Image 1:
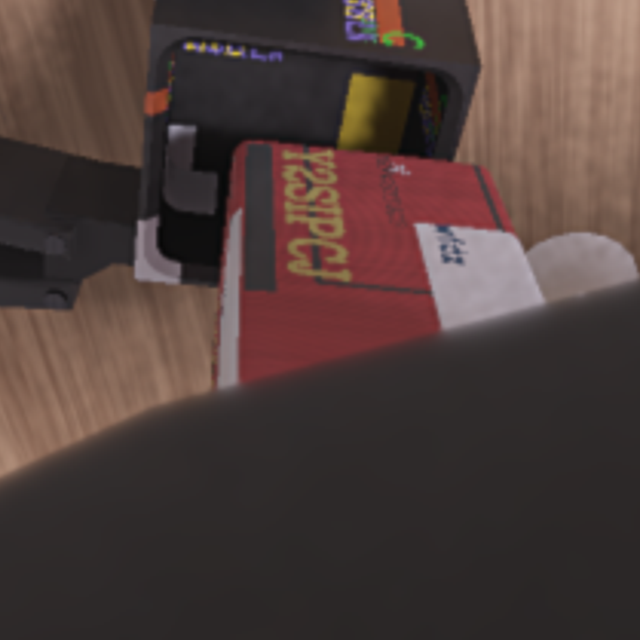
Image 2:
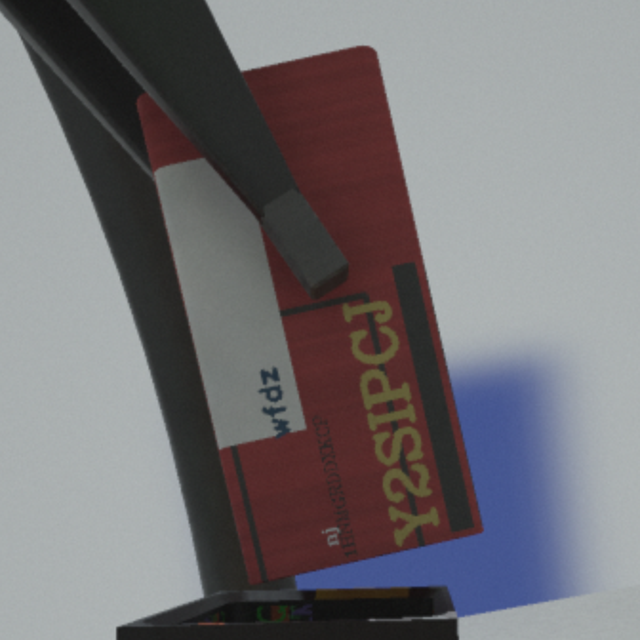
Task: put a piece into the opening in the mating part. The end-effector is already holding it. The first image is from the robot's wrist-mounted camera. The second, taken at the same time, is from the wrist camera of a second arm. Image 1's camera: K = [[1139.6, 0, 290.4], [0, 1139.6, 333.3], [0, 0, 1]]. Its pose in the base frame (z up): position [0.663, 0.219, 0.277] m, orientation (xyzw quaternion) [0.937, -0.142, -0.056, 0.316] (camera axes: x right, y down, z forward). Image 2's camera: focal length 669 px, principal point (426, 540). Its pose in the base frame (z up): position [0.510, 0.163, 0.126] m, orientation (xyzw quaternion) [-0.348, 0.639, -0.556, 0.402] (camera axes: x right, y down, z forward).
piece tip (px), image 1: (346, 267)
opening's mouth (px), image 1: (294, 181)
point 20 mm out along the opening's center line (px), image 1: (294, 257)
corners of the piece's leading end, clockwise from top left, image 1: (235, 137), (495, 166), (444, 380), (211, 358)
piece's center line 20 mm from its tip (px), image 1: (355, 329)
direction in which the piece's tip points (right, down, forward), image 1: [-0.03, -0.53, 0.85]
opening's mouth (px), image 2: (315, 602)
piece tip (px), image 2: (373, 553)
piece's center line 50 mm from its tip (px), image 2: (318, 310)
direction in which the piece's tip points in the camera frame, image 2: [0.22, 0.97, 0.03]
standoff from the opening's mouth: 8.3 mm
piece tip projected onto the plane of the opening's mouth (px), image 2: (375, 594)
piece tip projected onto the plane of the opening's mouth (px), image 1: (345, 236)
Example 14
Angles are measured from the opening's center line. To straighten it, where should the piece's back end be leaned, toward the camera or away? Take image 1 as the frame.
It should be leaned away from the camera.
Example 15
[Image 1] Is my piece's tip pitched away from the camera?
Yes.
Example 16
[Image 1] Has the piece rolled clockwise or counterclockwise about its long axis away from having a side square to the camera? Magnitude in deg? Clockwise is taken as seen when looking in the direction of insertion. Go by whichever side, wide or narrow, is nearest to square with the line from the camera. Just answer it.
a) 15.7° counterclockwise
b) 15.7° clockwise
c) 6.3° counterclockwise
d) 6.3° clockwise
b
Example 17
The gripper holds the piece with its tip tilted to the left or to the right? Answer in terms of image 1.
The tip is tilted to the left.
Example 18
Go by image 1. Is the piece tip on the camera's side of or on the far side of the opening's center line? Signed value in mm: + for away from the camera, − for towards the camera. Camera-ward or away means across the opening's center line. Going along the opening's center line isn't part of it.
12.2
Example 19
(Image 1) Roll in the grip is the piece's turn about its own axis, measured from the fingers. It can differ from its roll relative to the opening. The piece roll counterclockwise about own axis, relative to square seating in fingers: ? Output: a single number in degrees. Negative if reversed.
-7.3
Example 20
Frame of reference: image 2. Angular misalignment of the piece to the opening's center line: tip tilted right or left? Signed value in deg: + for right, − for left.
11.2
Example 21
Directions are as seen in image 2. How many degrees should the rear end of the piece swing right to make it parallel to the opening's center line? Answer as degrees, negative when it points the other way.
11.2
